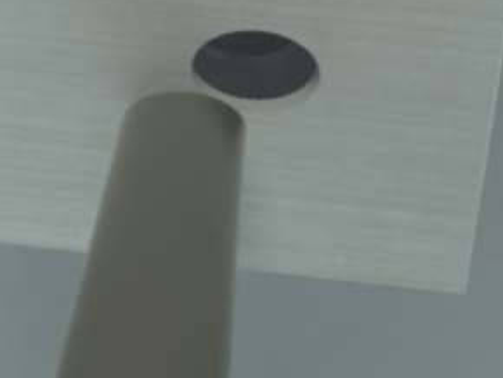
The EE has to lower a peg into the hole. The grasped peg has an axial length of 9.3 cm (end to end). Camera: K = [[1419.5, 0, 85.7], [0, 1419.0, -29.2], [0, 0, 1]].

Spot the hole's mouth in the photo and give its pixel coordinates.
x=255, y=71
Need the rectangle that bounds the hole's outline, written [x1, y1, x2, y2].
[191, 30, 320, 112]
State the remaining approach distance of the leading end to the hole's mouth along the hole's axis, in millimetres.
6.3 mm
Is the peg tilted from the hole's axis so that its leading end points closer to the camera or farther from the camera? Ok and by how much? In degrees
8.0° closer
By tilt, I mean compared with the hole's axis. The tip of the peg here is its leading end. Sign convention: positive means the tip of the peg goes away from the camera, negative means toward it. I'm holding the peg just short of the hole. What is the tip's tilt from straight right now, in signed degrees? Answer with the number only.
-8.0
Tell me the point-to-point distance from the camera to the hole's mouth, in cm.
16.6 cm
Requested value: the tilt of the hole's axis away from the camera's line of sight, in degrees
16.1
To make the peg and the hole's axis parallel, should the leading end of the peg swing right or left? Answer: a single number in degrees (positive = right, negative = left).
-5.4
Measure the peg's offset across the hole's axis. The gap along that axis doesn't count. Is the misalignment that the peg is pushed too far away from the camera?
Yes
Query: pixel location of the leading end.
x=183, y=128
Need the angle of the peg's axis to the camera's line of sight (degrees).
26.9
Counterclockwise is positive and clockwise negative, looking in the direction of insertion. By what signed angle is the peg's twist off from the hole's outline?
+4.9°
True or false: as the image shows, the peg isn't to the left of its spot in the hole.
False
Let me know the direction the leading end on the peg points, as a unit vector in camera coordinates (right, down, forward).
[0.14, -0.35, 0.93]
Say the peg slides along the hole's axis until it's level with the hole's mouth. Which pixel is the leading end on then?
x=183, y=111
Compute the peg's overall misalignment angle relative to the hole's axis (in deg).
9.6
